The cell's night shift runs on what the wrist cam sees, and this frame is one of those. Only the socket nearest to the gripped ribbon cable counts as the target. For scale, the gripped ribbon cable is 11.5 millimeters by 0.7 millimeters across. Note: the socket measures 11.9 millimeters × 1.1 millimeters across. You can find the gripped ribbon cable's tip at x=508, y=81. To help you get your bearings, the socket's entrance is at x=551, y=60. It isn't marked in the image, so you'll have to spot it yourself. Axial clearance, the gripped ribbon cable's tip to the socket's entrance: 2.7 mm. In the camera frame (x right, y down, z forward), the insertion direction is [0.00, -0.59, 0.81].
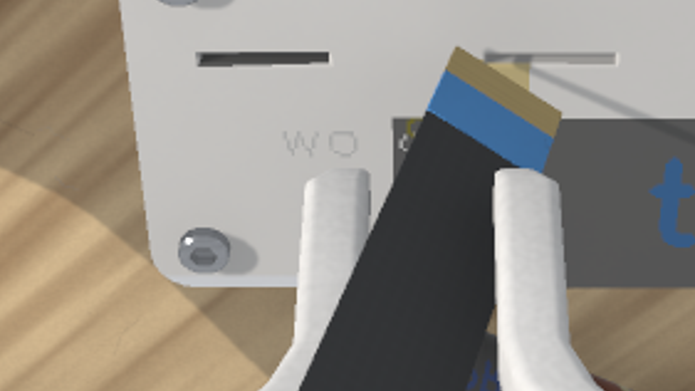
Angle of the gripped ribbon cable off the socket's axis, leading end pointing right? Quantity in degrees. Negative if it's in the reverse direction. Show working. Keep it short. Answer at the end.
Leading end at x=508, y=81
30 mm back along its center line: x=421, y=298
If it were straight, that would be at x=521, y=312
The difference has a component of 99.0 px left
At about 12.98 px/mm, that's 99.0 / 12.98 = 7.6 mm
Its tail end leans asin(7.6 / 30) = 15° that way, so its leading end points right
Final answer: 15
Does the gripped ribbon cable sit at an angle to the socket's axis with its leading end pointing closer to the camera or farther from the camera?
farther
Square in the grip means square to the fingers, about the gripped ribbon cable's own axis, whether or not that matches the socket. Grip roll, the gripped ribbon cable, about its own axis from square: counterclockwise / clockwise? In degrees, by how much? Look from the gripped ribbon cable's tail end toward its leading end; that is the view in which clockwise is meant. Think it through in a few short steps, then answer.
Across its leading end, its midline runs from x=455, y=47 to x=560, y=115
Square in the fingers, that would run from x=446, y=72 to x=570, y=91
So it's rolled about 29° clockwise
Final answer: clockwise, 29 deg
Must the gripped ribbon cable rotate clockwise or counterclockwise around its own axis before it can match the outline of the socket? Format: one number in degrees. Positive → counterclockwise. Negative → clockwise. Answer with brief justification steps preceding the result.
Across its leading end, its midline runs from x=455, y=47 to x=560, y=115
Matched to the socket, that would run from x=446, y=72 to x=570, y=91
So it's rolled about 29° clockwise
Final answer: 29
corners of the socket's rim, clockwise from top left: x=486, y=55, x=616, y=55, x=615, y=65, x=486, y=65
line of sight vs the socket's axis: 36 deg
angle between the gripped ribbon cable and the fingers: 17 deg
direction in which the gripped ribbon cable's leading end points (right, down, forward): [0.26, -0.55, 0.79]
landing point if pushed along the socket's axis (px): x=507, y=64
